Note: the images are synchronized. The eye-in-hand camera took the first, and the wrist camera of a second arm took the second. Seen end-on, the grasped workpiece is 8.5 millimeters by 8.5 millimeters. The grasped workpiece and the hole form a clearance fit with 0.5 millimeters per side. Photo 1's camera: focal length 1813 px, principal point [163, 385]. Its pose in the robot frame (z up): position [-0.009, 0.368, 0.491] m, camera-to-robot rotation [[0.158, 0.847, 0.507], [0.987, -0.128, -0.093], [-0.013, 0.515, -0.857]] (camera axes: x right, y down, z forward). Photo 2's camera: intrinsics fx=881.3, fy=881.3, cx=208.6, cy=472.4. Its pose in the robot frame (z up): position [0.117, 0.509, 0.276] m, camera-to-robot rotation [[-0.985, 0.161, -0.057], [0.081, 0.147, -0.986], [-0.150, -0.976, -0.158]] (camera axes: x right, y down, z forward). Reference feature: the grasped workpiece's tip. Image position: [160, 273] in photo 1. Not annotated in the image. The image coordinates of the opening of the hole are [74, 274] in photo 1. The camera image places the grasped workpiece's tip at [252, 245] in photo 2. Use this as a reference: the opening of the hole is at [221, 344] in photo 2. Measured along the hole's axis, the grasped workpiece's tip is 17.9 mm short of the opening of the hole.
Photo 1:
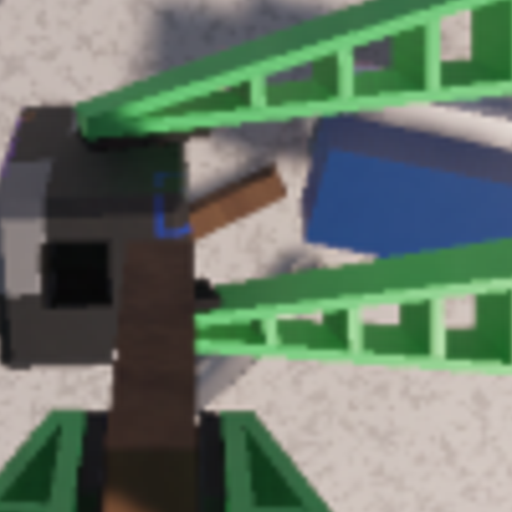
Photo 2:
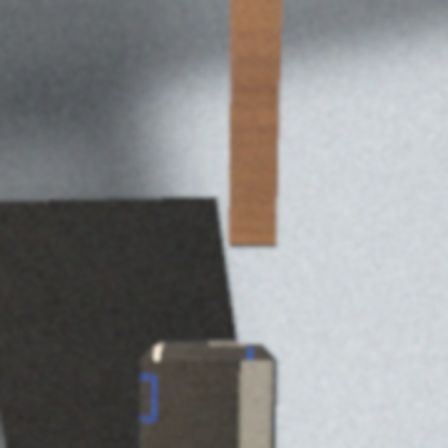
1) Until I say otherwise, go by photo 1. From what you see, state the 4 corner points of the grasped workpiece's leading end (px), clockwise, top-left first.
[126, 241], [194, 241], [194, 305], [127, 305]
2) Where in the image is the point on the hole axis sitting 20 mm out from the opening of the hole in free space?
[67, 324]
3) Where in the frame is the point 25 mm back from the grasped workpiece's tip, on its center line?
[157, 343]
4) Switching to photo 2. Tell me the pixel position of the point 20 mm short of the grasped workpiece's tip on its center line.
[254, 127]
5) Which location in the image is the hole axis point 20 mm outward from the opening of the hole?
[222, 238]
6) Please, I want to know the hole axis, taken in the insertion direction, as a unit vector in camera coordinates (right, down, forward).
[-0.01, 0.98, 0.18]
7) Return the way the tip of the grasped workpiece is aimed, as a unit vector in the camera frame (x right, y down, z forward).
[-0.01, 0.98, 0.17]
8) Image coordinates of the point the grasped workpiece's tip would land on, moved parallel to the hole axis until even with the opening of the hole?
[251, 347]
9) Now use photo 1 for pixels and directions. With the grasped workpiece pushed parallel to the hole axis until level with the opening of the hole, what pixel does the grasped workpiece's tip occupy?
[161, 232]
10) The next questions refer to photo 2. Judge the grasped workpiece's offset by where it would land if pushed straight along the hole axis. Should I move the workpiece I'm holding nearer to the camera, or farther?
I should move it farther.
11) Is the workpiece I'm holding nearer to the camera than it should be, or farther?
It's nearer than it should be.
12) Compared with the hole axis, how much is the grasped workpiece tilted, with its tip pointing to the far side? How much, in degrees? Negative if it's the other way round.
-1
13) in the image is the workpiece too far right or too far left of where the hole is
too far right
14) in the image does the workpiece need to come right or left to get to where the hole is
left
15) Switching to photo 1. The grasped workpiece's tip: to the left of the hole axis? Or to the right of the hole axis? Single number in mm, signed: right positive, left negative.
11.1
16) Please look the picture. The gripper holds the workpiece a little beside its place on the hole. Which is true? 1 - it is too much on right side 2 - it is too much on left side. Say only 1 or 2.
1
